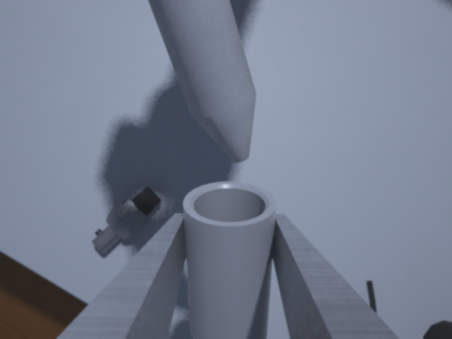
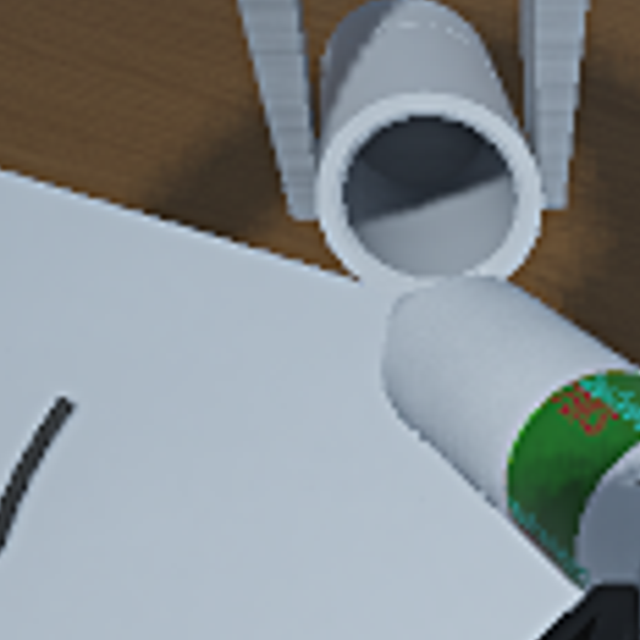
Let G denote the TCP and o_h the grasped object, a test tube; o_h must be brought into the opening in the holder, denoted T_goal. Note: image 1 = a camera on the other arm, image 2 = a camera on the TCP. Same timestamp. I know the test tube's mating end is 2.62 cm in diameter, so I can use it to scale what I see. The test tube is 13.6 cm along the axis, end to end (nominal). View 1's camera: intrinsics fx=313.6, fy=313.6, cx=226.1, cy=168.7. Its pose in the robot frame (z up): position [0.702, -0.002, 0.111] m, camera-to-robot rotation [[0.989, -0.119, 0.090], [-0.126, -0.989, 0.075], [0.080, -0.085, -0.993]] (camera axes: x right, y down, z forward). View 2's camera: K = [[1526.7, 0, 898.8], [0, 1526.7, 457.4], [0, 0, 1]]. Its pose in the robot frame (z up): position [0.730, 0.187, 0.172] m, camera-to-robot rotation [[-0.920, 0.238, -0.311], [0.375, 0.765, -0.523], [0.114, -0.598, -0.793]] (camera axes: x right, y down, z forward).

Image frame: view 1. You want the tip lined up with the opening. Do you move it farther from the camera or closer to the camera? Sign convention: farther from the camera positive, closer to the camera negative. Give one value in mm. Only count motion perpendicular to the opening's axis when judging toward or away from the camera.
-15.0

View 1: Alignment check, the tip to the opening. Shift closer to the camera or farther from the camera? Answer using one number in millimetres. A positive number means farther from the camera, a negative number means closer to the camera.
-15.0

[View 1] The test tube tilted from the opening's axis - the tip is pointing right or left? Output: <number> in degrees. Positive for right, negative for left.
18

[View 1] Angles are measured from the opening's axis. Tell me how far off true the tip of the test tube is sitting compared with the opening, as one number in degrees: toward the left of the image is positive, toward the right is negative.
-18°

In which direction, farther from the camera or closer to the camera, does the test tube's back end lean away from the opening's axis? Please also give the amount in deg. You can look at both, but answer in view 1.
Closer, 1 deg

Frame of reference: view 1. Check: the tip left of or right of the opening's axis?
Right

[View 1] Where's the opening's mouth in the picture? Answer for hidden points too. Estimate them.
(229, 200)

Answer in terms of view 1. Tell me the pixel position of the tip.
(241, 158)

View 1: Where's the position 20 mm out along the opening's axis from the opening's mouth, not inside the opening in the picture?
(229, 151)

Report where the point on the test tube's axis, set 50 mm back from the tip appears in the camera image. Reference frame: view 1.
(200, 33)

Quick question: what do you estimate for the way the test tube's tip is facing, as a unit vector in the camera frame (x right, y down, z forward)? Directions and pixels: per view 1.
[0.31, 0.87, 0.37]

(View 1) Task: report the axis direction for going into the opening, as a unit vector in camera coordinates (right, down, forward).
[0.00, 0.92, 0.38]

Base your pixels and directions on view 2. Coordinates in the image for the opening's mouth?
(432, 201)

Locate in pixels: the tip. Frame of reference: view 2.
(411, 312)

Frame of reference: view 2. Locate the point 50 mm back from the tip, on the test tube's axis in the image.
(543, 420)

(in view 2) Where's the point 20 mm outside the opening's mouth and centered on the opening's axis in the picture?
(438, 237)

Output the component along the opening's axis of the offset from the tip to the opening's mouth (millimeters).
11.7 mm

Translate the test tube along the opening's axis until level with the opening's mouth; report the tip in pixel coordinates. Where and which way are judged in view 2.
(408, 289)

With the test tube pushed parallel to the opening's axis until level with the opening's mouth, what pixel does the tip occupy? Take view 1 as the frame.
(240, 184)

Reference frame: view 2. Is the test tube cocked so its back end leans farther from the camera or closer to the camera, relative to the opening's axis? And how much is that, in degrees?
Farther, 1 deg
